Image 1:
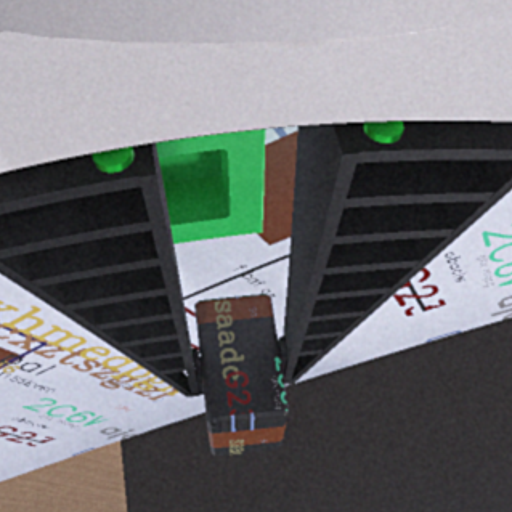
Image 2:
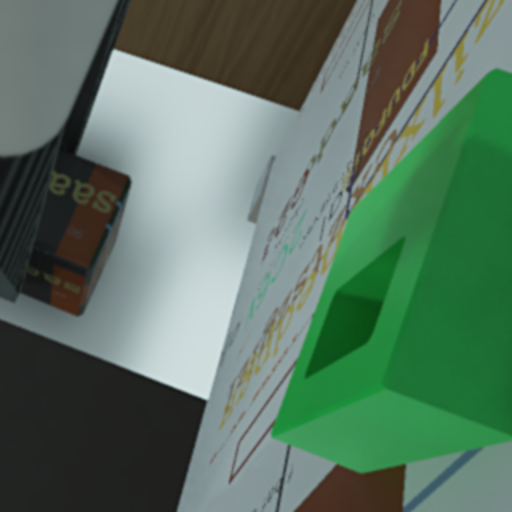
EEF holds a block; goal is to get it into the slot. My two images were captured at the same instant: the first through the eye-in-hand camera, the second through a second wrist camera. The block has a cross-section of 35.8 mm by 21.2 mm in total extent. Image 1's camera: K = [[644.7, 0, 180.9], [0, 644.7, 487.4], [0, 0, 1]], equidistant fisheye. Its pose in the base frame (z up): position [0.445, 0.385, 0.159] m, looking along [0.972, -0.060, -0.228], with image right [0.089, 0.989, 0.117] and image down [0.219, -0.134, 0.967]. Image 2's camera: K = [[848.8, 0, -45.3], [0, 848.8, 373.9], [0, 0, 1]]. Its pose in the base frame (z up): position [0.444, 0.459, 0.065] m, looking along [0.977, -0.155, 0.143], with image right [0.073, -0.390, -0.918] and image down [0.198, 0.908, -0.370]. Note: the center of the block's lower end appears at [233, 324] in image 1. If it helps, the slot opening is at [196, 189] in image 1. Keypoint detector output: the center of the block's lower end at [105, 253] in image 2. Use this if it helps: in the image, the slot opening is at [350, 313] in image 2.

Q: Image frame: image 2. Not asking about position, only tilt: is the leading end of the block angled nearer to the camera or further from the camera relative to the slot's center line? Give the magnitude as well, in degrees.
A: nearer, 1°
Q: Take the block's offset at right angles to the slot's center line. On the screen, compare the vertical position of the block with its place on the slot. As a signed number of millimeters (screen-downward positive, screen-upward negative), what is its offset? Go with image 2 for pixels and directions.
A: +5.7 mm
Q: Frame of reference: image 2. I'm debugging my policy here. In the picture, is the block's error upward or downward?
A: Downward
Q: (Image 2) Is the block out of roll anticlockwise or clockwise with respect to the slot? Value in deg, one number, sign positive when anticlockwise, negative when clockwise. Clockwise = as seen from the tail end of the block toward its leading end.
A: 0
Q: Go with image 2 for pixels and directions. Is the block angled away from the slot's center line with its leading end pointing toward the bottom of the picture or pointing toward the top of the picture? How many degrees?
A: down, 1°
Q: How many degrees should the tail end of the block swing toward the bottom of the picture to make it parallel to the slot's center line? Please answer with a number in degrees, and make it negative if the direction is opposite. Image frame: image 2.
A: +1
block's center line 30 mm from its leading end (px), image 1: [245, 419]
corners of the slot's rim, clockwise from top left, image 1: [155, 158], [227, 148], [230, 217], [168, 226]
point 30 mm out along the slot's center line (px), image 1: [208, 264]
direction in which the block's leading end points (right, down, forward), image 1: [-0.09, -0.97, 0.21]
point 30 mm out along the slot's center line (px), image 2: [205, 260]
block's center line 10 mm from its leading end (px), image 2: [62, 236]
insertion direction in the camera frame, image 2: [0.92, 0.37, -0.14]
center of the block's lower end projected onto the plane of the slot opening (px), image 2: [335, 338]
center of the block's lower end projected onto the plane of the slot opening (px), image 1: [210, 195]
